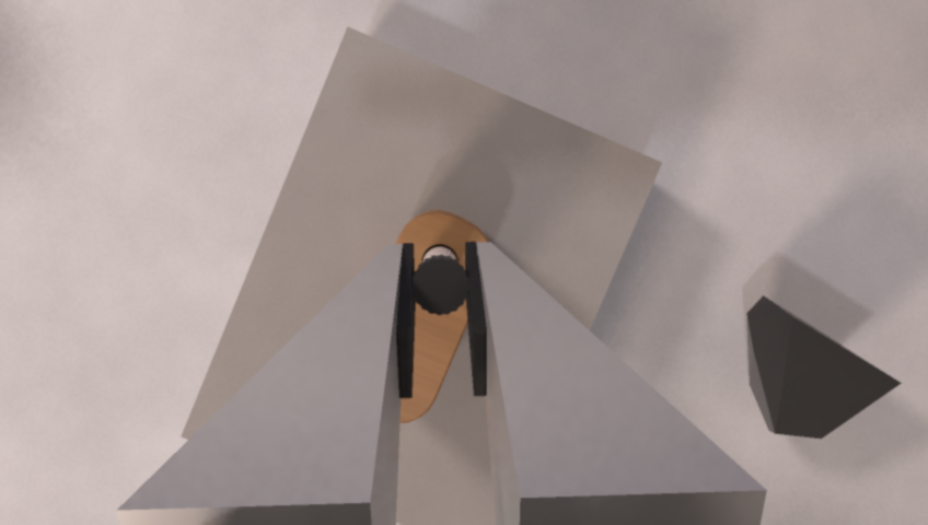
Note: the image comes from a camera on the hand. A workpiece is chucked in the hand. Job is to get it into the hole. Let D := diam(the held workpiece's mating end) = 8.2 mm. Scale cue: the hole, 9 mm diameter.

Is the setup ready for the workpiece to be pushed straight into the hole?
Yes. It's lined up and straight, so slide it straight in.
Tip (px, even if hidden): (439, 263)
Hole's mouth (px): (439, 262)
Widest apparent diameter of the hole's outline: 37 px
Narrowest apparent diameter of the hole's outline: 37 px
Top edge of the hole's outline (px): (439, 243)
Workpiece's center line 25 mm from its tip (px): (440, 273)
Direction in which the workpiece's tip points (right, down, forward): [-0.03, -0.07, 1.00]

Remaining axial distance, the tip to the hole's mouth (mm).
Hard to tell from nearly end-on: roughly 0 to 15 mm. A side view would help.
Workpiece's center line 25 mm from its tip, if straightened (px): (440, 273)
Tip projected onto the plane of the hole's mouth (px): (439, 263)
